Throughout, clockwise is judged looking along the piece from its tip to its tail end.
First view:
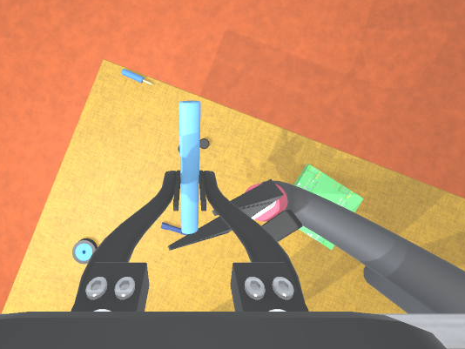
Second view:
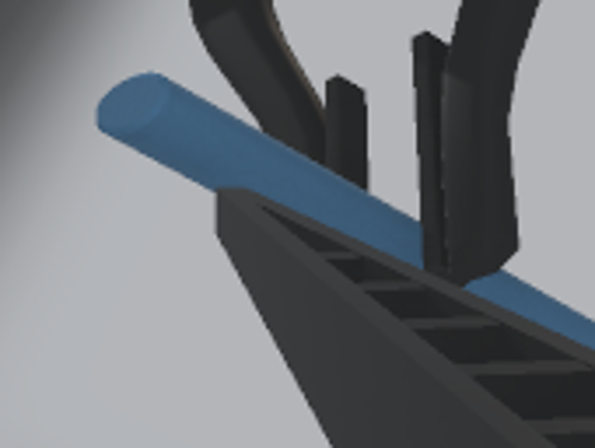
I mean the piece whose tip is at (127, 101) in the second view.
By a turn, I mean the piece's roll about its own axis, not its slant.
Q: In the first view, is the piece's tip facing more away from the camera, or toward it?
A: Away

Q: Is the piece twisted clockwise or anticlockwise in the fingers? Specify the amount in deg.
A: 13° clockwise

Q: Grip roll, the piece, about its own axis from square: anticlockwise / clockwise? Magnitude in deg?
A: 13° clockwise
